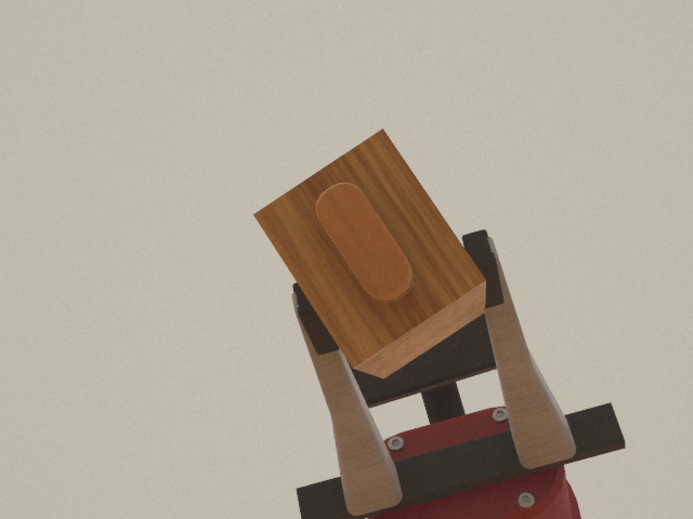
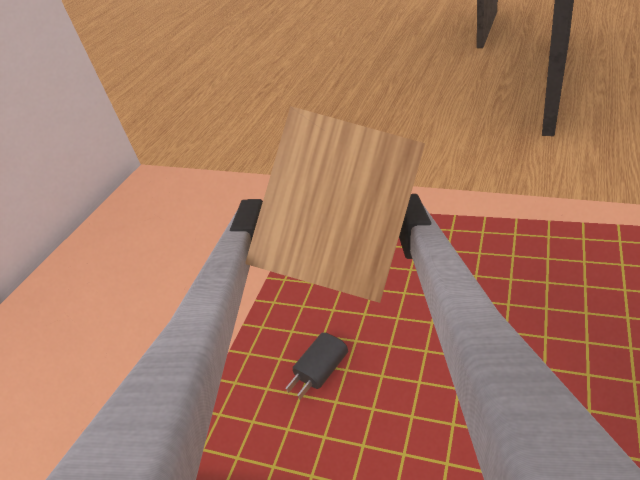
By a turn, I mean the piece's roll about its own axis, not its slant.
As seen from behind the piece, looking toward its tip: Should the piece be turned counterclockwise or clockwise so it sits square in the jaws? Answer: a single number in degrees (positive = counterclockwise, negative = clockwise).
18

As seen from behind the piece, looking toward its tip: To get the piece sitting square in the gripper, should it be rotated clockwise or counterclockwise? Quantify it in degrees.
Counterclockwise, 18°
